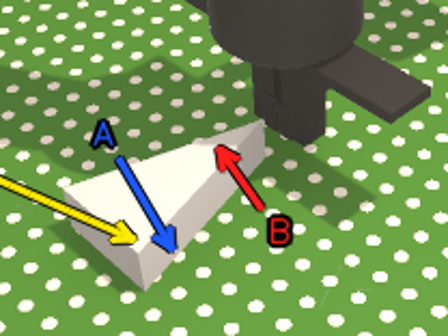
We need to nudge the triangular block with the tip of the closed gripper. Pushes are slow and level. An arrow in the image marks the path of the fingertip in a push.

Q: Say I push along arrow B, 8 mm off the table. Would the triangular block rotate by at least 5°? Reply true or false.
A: true

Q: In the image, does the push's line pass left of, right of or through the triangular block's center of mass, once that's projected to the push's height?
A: Right of it

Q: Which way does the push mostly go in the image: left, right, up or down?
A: up
